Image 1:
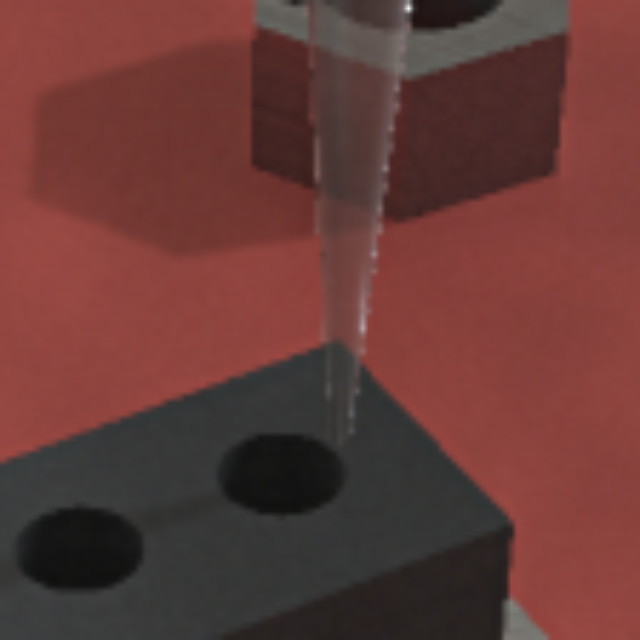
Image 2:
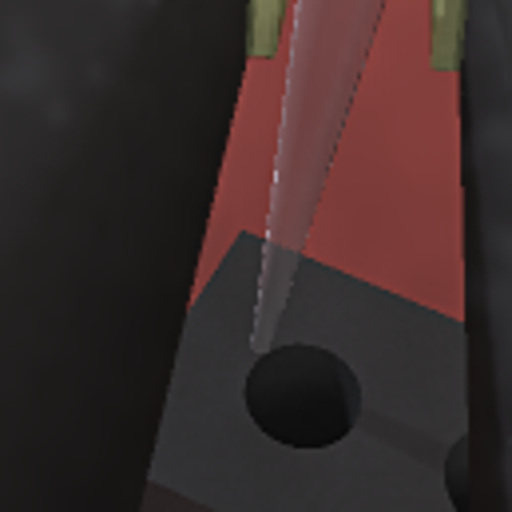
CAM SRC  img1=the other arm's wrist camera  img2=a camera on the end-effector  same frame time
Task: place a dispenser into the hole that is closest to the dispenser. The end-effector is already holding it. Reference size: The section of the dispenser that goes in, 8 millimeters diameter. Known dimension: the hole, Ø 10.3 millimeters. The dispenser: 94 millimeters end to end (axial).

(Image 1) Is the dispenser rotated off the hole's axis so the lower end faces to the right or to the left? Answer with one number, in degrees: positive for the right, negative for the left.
0
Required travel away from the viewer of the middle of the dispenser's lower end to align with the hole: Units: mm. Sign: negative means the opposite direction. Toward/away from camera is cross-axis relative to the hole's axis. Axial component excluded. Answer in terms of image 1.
-2.0
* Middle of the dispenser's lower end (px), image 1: (339, 438)
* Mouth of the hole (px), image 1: (281, 474)
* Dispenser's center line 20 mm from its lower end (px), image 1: (348, 223)
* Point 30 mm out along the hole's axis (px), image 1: (290, 146)
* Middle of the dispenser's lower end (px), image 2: (260, 346)
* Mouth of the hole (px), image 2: (303, 394)
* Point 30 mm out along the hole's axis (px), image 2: (375, 102)
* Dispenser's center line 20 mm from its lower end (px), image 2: (304, 156)
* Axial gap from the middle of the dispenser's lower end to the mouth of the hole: 2.1 mm
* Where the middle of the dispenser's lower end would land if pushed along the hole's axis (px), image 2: (256, 365)
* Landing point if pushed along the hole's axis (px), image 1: (338, 459)
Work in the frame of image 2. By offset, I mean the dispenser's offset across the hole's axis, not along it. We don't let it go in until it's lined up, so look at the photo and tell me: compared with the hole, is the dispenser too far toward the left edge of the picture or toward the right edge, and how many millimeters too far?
Toward the left edge, 4.6 mm
